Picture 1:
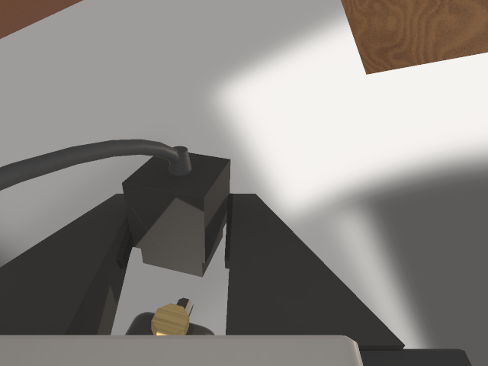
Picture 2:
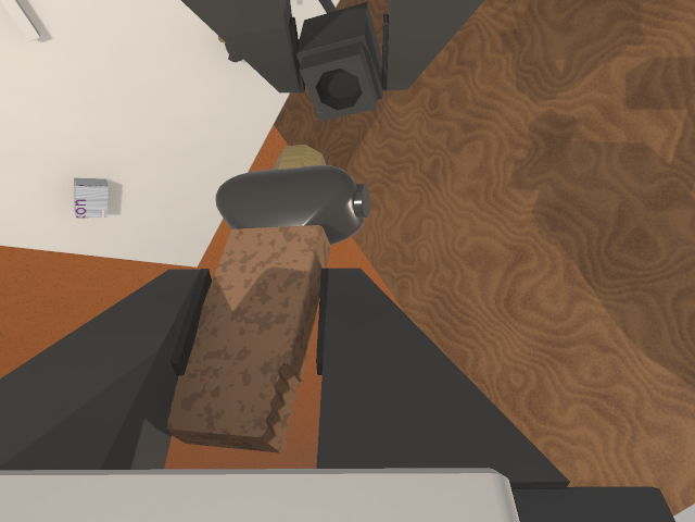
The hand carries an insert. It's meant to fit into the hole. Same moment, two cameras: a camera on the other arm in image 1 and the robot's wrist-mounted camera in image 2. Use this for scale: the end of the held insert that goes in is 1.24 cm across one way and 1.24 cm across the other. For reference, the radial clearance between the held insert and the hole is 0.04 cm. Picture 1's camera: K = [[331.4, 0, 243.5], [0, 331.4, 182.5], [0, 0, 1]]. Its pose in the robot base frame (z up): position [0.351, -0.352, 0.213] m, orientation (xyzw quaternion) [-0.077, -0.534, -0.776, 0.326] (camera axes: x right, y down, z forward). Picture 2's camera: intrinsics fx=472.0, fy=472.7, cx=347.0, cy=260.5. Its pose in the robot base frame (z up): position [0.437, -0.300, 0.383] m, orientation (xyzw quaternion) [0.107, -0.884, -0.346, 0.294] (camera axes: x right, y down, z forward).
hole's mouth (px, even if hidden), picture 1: (185, 249)
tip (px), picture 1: (170, 318)
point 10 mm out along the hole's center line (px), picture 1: (186, 272)
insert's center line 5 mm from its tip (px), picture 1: (170, 326)
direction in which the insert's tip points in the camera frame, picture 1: [0.13, -0.84, -0.53]
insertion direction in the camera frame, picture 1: [0.04, -0.86, -0.51]
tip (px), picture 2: (303, 162)
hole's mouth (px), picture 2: (338, 90)
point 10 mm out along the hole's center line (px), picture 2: (336, 110)
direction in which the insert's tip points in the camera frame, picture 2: [0.15, -0.80, 0.58]
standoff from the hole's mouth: 33 mm
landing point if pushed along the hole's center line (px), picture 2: (316, 89)
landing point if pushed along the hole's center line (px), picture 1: (163, 248)
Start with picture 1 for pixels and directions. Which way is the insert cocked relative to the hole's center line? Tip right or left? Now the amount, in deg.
4.4 degrees right
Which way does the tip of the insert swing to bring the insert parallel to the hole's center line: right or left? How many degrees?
4.4 degrees left
